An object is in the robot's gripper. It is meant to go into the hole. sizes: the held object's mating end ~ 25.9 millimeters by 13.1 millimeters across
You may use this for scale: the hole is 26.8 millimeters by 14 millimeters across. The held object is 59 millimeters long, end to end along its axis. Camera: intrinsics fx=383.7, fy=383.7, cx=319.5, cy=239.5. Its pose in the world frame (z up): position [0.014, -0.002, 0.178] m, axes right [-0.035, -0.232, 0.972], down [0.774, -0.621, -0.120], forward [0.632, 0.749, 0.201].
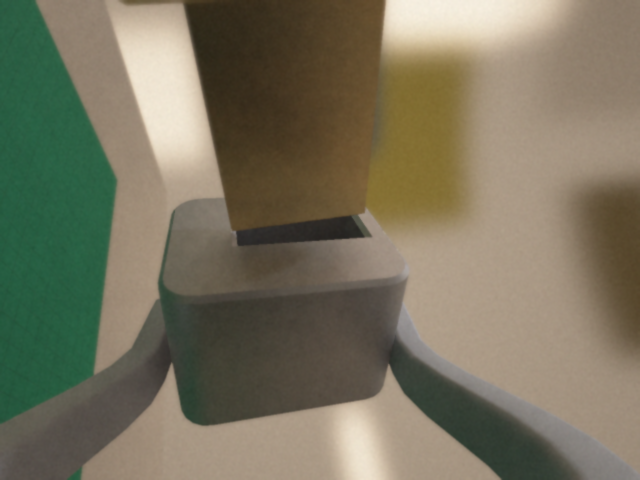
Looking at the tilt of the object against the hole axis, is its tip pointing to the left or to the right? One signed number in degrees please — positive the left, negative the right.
-4
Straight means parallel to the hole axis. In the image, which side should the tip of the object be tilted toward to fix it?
Left
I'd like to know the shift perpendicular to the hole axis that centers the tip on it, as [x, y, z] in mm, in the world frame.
[0.3, 1.9, 1.2]
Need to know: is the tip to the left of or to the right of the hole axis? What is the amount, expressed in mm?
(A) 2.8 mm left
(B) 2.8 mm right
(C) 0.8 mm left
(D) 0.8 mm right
C
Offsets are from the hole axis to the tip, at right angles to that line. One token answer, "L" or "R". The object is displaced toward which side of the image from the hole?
L
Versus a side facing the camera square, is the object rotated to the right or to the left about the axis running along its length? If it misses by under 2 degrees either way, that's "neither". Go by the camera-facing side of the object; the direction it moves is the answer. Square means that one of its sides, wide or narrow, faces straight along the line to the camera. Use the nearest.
right
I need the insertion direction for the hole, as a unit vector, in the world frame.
[0.99, -0.13, -0.06]
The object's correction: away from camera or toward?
Away from the camera.
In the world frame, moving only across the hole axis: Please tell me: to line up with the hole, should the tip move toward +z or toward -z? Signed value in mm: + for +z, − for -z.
+1.2
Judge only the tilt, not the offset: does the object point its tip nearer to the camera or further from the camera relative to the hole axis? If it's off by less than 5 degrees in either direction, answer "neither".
further
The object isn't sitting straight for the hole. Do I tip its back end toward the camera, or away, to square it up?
Away
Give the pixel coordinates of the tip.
(295, 206)
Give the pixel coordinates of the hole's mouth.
(298, 222)
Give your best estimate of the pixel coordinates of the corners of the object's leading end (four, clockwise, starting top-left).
(236, 197), (343, 184), (357, 214), (238, 230)
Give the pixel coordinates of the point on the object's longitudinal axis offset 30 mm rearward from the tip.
(285, 50)
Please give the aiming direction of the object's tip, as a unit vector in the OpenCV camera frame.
[0.00, 0.73, 0.68]
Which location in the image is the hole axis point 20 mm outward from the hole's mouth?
(302, 130)
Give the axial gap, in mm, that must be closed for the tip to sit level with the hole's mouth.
5.0 mm
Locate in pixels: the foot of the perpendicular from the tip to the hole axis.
(299, 201)
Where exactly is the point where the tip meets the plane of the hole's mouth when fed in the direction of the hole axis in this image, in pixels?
(294, 227)
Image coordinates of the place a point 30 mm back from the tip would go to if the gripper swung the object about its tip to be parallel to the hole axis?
(300, 43)
